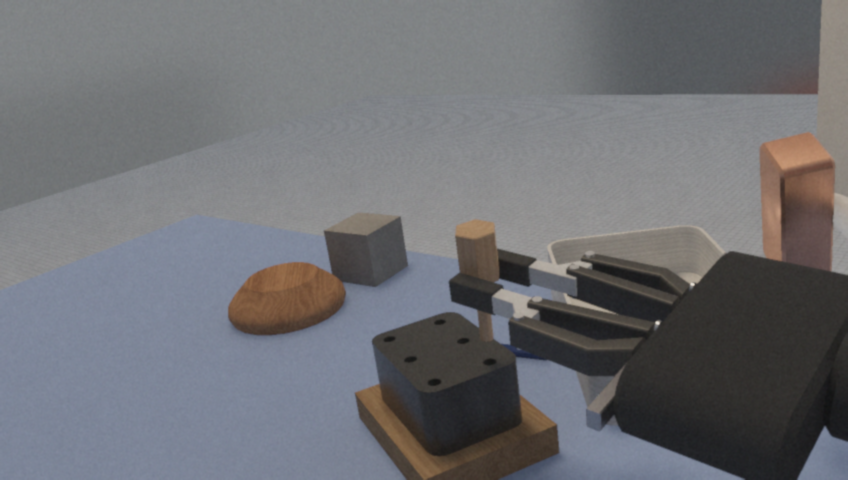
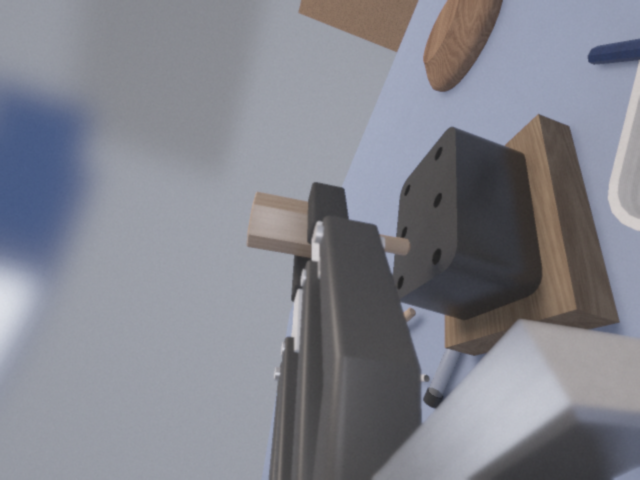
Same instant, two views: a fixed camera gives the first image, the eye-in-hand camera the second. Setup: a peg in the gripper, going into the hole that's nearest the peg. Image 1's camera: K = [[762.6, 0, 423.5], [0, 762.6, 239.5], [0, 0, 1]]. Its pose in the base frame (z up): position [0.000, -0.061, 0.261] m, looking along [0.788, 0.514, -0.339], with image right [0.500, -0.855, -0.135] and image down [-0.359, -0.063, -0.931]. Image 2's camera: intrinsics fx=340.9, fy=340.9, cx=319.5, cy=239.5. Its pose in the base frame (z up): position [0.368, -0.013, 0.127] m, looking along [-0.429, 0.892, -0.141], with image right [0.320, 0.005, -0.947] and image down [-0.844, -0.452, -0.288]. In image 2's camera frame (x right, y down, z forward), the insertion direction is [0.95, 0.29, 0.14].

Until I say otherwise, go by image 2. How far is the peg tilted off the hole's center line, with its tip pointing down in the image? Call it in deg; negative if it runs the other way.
-7

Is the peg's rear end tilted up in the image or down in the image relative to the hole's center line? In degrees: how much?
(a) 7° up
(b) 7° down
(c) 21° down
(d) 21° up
b

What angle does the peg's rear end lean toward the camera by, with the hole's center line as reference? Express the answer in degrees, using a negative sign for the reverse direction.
1

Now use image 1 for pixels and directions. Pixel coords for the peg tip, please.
(487, 339)

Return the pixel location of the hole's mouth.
(489, 361)

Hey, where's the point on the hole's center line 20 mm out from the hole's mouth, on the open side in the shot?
(485, 328)

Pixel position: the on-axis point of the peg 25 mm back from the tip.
(482, 299)

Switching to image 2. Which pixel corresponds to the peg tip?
(407, 247)

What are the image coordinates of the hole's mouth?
(436, 256)

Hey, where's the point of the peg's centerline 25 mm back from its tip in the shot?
(351, 237)

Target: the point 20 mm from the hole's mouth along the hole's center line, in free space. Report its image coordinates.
(393, 243)

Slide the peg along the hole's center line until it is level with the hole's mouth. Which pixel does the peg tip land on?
(436, 256)

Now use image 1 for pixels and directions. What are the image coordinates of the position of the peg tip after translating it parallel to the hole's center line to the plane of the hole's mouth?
(489, 361)

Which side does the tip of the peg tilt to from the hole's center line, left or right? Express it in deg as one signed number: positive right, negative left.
0

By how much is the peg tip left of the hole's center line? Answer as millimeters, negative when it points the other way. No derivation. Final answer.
0.0

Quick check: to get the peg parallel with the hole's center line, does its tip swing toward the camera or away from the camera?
toward
